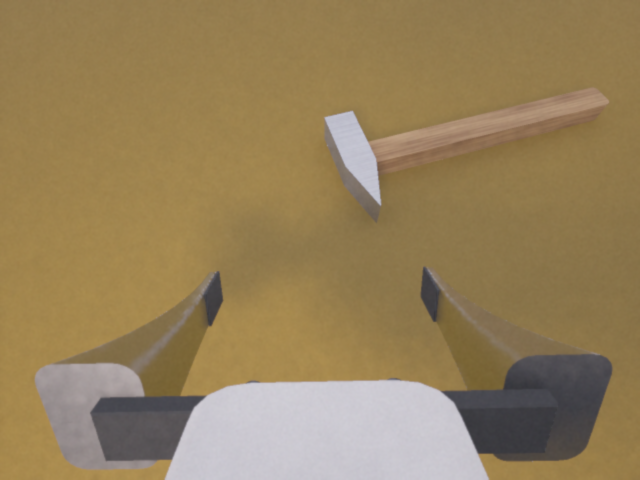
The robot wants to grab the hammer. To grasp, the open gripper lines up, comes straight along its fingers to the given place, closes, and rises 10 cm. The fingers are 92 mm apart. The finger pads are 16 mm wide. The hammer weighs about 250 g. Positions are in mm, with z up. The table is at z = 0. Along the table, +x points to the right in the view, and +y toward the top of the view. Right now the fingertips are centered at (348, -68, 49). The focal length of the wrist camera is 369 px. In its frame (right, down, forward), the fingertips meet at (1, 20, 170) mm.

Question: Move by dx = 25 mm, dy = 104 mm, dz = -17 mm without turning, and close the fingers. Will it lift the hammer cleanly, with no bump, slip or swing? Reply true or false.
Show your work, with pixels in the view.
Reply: Open fingertips: (288, 140) and (433, 137)
Their height above the table: 32 mm
Way in: clear.
Between the pads: nothing. They close 7 mm to the side of it.
Answer: false

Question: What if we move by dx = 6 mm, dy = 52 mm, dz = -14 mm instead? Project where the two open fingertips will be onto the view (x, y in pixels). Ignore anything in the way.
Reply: (250, 207) and (414, 204)
